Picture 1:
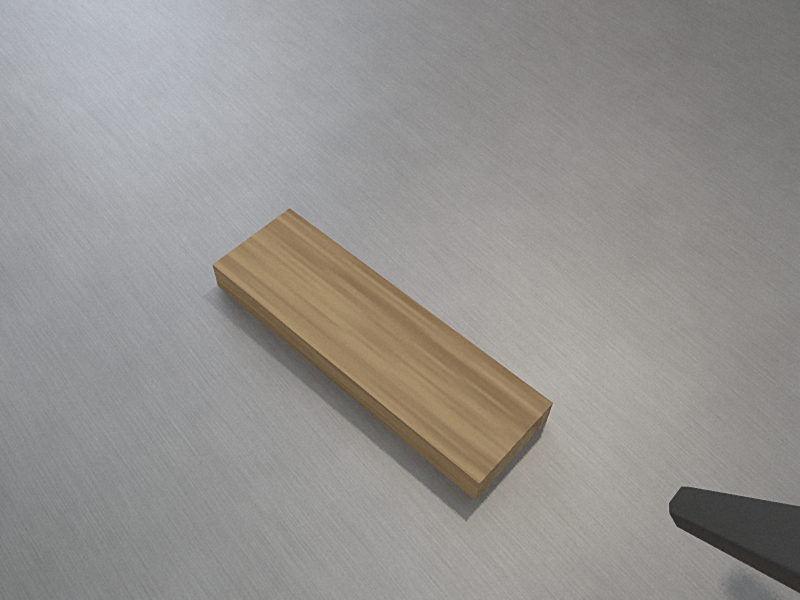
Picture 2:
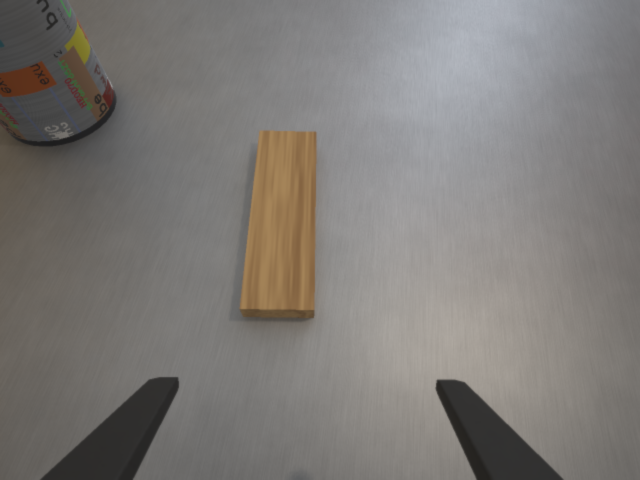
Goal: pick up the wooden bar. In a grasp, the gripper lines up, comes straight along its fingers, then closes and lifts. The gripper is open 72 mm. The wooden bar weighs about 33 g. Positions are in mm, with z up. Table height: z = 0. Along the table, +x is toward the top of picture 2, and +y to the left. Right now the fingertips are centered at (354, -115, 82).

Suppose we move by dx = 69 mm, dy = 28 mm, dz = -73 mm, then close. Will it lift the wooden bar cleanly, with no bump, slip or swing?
Yes

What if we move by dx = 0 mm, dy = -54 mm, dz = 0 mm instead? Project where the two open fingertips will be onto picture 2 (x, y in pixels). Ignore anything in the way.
(373, 383) and (624, 385)

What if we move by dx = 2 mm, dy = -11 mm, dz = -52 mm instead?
(246, 400) and (426, 401)

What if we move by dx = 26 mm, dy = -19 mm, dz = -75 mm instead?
(272, 352) and (421, 353)

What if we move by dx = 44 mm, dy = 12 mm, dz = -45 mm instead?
(199, 294) and (364, 297)

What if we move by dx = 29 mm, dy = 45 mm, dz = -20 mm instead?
(82, 304) and (284, 307)

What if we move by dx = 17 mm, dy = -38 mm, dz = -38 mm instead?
(313, 354) and (498, 356)
